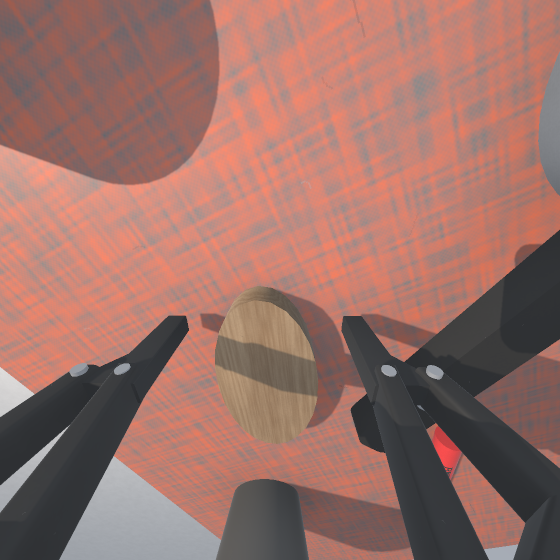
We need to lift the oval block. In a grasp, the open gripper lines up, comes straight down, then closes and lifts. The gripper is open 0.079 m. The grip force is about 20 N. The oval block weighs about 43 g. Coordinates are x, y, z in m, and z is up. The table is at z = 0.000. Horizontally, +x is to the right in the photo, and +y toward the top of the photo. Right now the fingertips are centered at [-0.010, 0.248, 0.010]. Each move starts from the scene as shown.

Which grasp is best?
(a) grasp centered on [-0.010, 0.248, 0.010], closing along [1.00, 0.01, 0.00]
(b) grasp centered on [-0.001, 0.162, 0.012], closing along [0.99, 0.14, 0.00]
(a)

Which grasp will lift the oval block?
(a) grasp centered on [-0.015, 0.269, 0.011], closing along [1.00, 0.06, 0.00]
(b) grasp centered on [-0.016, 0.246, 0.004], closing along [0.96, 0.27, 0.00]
(b)

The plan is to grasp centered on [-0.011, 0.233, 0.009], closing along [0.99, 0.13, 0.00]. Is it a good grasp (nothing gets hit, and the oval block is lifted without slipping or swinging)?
Yes

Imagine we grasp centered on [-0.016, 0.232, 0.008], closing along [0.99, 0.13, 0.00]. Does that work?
Yes

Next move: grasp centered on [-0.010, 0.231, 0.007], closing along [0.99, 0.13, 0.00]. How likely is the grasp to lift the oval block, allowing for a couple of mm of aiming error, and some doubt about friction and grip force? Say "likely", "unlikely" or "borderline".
likely

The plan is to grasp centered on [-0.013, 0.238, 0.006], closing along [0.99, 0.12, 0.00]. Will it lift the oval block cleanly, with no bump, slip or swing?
Yes
